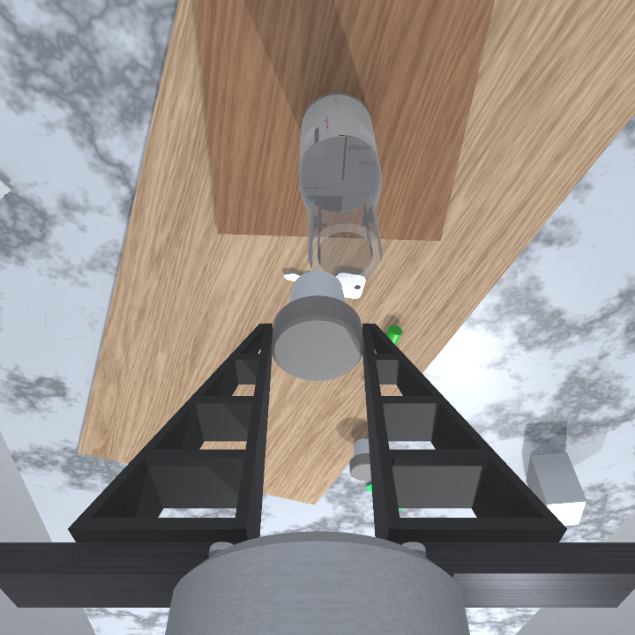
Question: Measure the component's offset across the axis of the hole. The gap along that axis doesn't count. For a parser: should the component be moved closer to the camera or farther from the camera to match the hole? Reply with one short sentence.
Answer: It should be moved farther from the camera.
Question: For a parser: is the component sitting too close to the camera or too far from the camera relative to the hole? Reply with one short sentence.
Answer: It is too close to the camera.
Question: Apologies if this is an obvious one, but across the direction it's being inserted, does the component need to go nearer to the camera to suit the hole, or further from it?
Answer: further
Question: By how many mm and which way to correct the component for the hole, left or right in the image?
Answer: 10.0 mm right
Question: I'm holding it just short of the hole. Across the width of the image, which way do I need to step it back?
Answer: To the right.
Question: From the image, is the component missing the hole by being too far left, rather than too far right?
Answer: Yes
